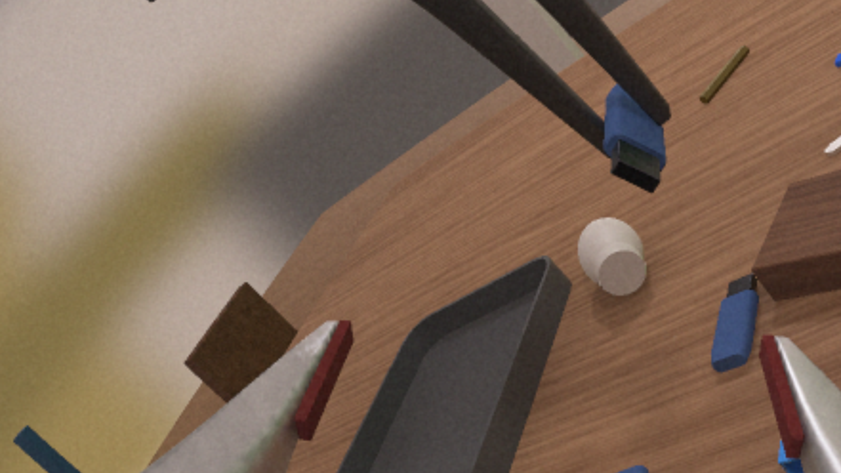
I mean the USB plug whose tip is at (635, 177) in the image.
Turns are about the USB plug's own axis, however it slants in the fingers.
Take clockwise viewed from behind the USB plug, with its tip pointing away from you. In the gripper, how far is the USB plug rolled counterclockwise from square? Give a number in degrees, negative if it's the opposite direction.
-21
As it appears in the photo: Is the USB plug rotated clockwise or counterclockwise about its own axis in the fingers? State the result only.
Counterclockwise
